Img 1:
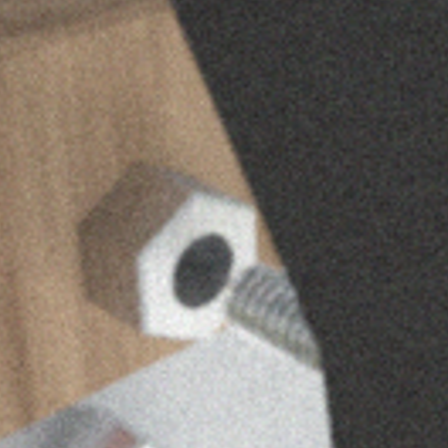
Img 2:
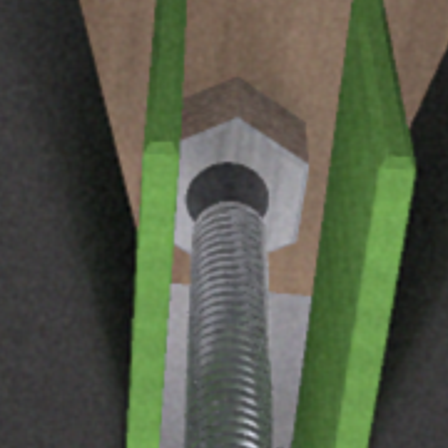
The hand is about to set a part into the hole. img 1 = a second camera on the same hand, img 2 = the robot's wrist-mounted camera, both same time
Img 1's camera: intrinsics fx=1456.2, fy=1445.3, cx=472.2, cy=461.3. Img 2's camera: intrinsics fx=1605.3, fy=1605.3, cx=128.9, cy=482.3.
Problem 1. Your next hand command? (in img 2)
It's lined up and straight, so push it straight in.
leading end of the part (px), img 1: (247, 295)
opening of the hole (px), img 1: (203, 271)
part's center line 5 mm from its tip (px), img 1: (291, 320)
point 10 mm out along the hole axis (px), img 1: (289, 319)
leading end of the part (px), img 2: (229, 233)
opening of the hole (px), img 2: (227, 199)
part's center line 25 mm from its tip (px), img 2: (228, 427)
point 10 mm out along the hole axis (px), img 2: (227, 264)
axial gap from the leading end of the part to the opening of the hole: 5.1 mm
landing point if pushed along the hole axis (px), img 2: (229, 200)
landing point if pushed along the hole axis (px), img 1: (204, 271)
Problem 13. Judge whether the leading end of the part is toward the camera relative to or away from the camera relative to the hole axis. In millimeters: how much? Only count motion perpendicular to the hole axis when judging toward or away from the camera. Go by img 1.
away, 0.2 mm
